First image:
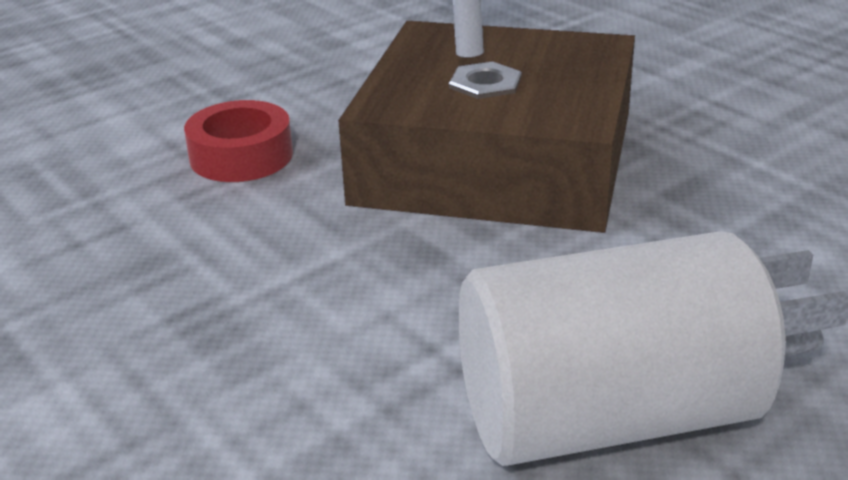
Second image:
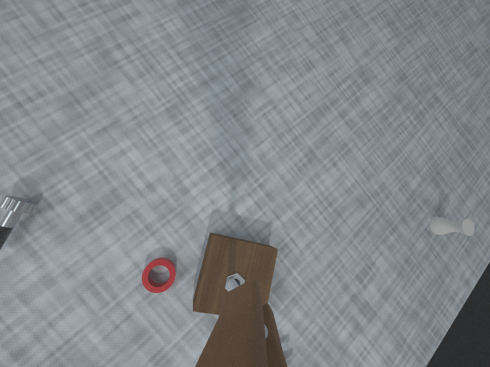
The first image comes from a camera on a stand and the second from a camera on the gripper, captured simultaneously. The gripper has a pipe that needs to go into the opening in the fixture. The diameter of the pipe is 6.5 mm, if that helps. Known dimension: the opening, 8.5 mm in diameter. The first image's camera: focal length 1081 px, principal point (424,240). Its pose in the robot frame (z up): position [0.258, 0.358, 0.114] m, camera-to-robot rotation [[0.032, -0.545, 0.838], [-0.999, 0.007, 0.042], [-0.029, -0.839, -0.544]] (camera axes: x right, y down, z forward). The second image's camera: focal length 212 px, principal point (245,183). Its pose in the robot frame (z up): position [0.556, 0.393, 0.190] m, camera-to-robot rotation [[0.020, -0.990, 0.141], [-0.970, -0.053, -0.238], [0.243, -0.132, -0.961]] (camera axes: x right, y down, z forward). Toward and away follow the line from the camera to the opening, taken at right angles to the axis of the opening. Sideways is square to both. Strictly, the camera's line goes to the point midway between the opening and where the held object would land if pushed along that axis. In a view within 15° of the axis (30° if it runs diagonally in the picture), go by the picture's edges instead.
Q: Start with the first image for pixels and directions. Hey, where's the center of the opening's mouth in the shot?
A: (485,76)

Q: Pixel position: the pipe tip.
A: (469,52)

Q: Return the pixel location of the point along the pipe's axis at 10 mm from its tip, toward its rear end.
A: (467,11)

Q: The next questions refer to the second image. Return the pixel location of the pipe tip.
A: (232,283)

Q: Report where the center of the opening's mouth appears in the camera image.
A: (235,284)

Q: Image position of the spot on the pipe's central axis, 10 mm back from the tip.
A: (233,286)

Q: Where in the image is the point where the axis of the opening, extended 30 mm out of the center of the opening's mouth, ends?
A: (243,298)

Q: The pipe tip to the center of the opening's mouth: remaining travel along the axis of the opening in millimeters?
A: 5 mm

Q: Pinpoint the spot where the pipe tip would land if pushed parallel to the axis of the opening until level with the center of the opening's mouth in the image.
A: (231,281)

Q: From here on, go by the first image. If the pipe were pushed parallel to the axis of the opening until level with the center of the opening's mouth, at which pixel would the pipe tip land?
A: (469,71)

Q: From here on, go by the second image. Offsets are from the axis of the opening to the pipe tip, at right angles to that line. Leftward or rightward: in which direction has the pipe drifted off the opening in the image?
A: Leftward

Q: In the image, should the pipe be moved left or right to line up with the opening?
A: Right

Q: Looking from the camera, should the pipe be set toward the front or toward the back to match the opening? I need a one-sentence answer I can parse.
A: It should be set toward the back.

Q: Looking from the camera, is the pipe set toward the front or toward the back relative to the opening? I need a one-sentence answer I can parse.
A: It is set toward the front.

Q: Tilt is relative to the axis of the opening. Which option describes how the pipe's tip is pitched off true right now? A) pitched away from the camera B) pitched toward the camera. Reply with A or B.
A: A

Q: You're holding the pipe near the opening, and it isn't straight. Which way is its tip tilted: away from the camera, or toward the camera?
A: away
